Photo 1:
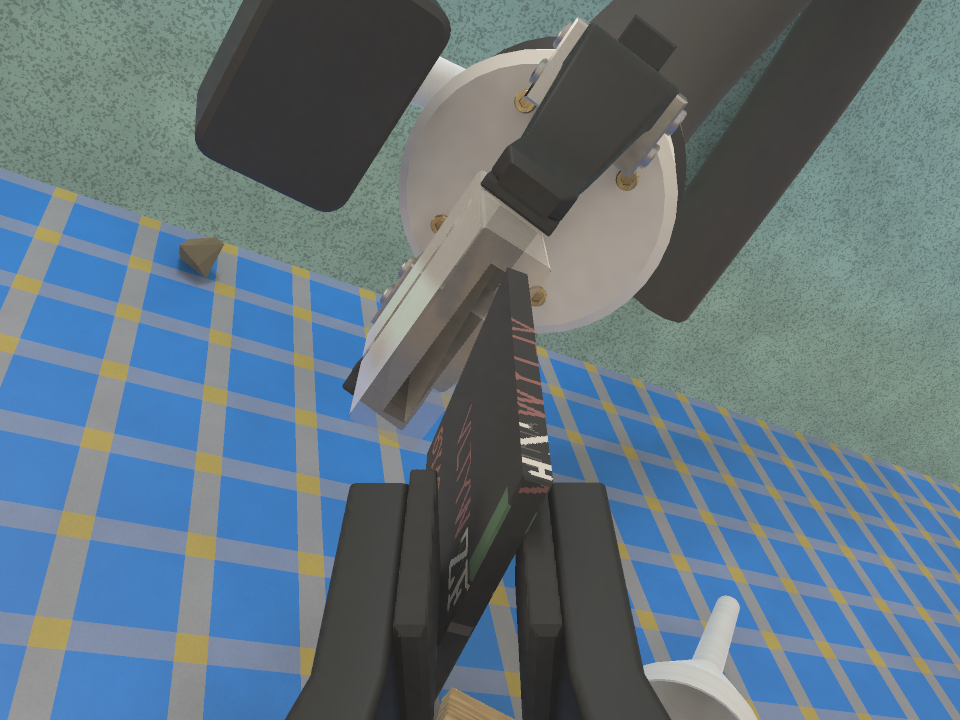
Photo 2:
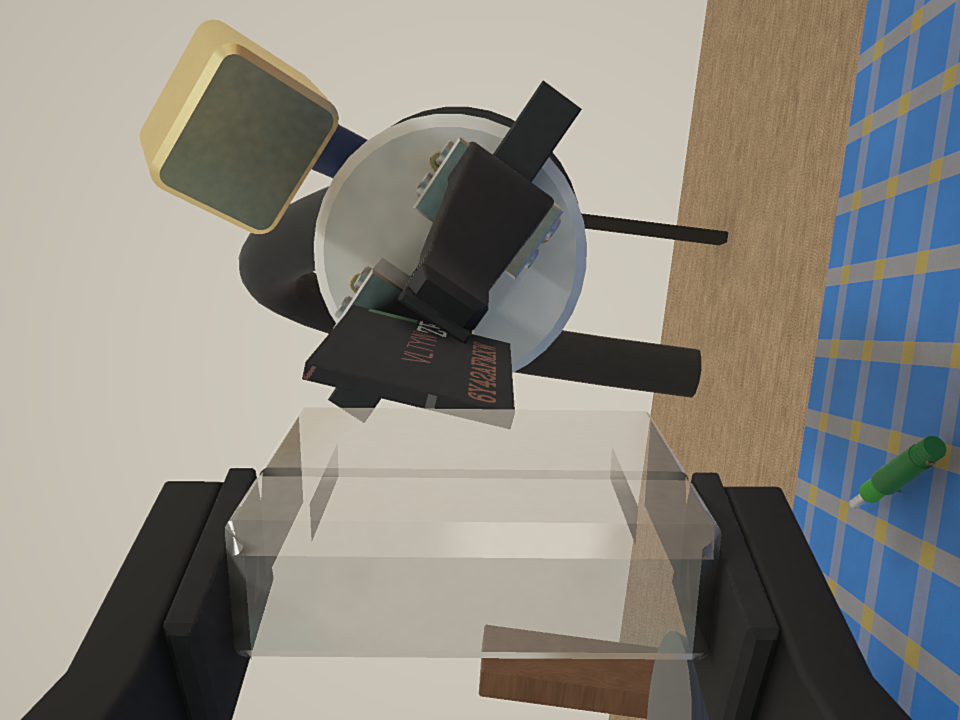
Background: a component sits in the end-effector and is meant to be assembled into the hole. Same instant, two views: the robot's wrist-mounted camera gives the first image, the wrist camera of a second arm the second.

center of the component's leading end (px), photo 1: (474, 368)
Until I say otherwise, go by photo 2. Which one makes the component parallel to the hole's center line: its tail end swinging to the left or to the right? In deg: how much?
1 degree left
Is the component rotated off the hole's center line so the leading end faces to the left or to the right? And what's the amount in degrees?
1 degree left
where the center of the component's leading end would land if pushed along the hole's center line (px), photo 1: (472, 299)
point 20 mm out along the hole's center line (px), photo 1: (440, 440)
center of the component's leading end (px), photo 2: (408, 396)
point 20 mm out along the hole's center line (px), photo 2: (475, 394)
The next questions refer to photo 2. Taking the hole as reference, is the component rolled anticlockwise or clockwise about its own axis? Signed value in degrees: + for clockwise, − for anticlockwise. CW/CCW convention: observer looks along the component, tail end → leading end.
-13
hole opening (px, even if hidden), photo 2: (474, 461)
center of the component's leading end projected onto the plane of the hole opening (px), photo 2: (393, 452)
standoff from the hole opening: 16.5 mm
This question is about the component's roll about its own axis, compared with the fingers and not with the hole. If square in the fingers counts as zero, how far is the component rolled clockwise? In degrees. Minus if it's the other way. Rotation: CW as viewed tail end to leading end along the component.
21
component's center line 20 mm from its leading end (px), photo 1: (473, 494)
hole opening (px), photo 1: (445, 347)
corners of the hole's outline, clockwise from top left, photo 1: (490, 263), (513, 277), (404, 422), (382, 411)
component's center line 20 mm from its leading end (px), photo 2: (423, 350)
